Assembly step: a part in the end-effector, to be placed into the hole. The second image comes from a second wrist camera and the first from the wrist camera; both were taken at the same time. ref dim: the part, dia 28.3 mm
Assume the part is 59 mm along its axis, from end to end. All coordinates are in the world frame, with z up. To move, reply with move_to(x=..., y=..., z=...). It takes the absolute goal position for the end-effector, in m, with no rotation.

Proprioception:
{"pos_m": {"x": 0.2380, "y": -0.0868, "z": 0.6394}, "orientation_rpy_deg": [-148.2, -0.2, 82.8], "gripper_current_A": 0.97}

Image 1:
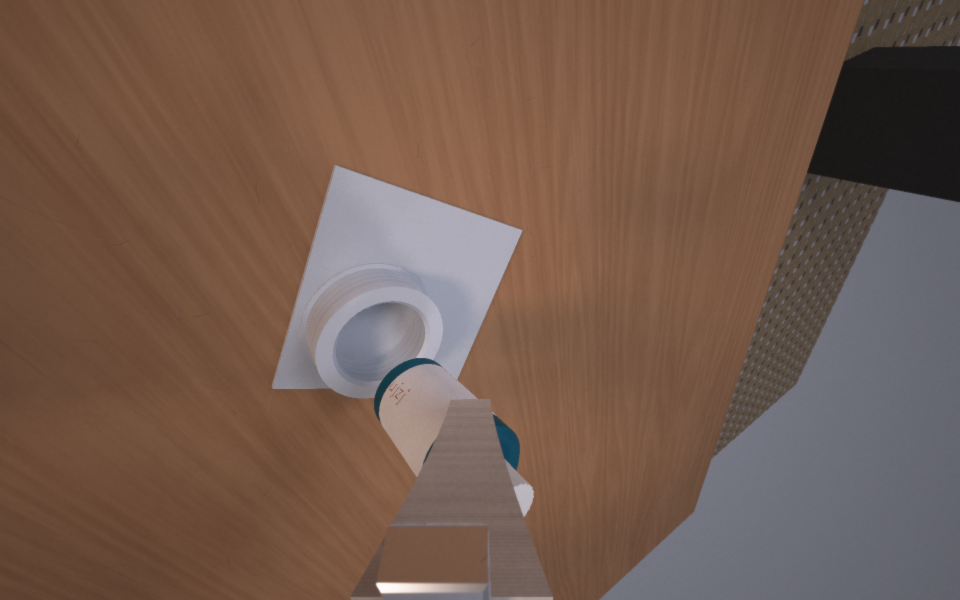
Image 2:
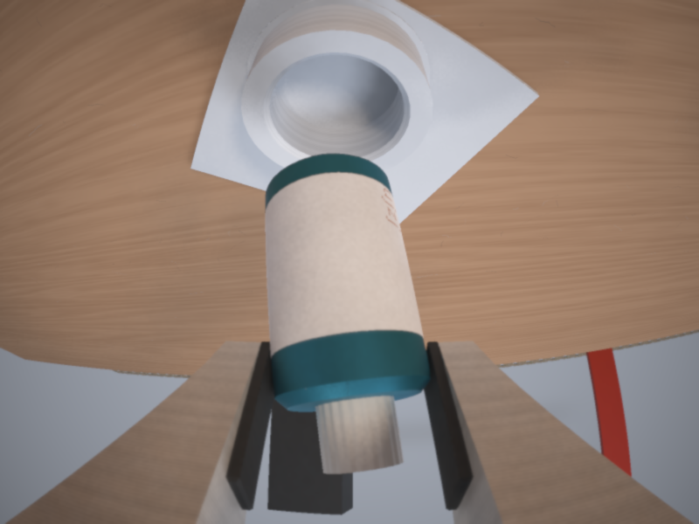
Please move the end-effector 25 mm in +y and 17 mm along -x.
move_to(x=0.2210, y=-0.0618, z=0.6394)

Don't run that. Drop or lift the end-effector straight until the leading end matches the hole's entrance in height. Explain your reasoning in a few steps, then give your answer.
Now at {"x": 0.2380, "y": -0.0868, "z": 0.6394}
Move by {"x": 0.0000, "y": 0.0000, "z": -0.0283}
x: 0.2380 + 0.0000 = 0.2380
y: -0.0868 + 0.0000 = -0.0868
z: 0.6394 - 0.0283 = 0.6111
=> move_to(x=0.2380, y=-0.0868, z=0.6111)
